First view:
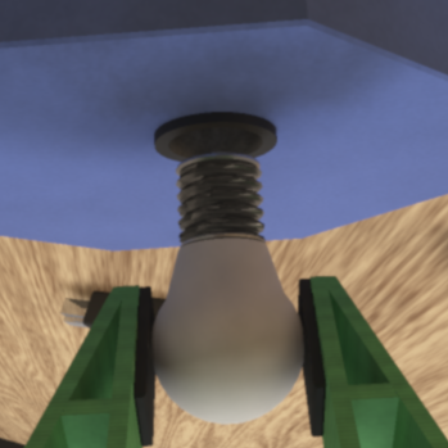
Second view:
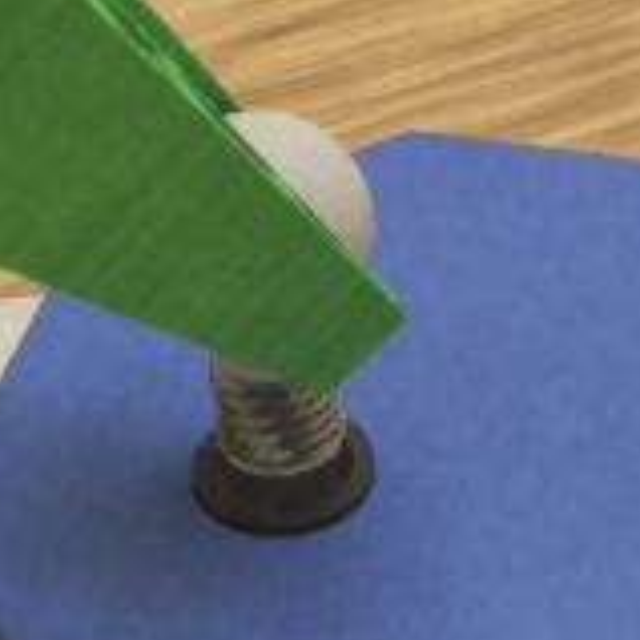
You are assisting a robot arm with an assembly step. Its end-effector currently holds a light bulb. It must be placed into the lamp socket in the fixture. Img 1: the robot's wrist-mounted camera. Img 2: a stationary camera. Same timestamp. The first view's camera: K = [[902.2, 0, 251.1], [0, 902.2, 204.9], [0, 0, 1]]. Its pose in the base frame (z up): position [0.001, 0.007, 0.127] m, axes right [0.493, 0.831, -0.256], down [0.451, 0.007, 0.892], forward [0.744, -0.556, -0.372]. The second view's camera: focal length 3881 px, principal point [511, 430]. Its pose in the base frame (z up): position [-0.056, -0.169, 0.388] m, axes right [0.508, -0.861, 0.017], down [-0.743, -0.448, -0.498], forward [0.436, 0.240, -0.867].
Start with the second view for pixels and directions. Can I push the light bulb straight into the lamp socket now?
Yes. It's lined up and straight, so slide it straight in.
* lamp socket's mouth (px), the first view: [215, 144]
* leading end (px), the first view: [218, 165]
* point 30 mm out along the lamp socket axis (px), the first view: [226, 362]
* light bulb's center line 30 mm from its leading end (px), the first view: [230, 385]
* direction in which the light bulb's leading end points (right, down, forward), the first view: [-0.06, -0.96, 0.28]
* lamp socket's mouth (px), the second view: [282, 463]
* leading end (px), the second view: [281, 438]
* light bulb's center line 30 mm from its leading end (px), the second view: [255, 178]
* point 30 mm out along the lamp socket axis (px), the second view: [258, 207]
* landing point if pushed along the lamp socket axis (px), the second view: [283, 462]
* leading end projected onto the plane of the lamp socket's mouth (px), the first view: [217, 145]
